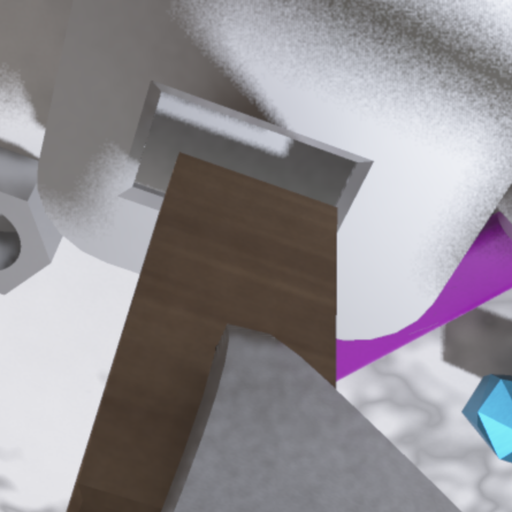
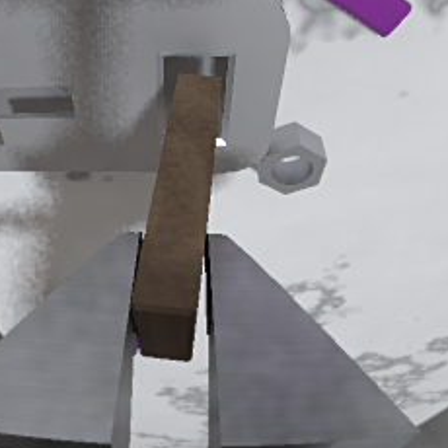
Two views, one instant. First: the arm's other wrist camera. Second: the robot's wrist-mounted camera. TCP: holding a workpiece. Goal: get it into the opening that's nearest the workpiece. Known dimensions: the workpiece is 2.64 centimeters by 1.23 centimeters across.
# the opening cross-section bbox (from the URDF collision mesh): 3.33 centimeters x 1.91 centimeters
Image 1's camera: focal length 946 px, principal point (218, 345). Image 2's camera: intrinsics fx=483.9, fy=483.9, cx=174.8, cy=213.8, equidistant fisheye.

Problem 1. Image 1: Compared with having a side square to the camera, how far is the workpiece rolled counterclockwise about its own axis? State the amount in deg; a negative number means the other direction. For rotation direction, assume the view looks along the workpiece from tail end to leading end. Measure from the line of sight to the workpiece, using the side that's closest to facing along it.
-11
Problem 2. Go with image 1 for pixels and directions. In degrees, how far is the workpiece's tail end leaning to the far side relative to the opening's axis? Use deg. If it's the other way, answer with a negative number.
-6
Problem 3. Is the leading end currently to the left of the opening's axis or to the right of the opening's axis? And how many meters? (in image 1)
right, 0.0020 m
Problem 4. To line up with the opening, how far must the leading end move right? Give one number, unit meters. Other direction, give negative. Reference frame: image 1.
-0.0020
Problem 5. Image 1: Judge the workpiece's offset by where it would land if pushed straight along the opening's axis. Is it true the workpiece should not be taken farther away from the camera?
Yes
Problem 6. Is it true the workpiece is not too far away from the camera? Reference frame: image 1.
No
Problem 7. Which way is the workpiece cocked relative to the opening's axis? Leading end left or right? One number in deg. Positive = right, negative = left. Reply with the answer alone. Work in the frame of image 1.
-1
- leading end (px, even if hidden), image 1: (246, 208)
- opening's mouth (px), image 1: (240, 179)
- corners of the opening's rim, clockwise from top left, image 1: (159, 95), (357, 166), (313, 254), (130, 190)
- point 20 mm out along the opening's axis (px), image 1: (224, 252)
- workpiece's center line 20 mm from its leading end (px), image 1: (235, 276)
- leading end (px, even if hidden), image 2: (198, 108)
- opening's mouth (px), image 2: (194, 102)
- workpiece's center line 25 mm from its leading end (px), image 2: (189, 168)
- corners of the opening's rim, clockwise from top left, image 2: (162, 57), (228, 59), (221, 141), (164, 139)
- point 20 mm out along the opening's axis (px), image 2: (194, 146)
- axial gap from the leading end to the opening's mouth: 0.0057 m
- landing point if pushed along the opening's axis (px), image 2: (198, 96)
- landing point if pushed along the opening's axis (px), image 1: (250, 189)
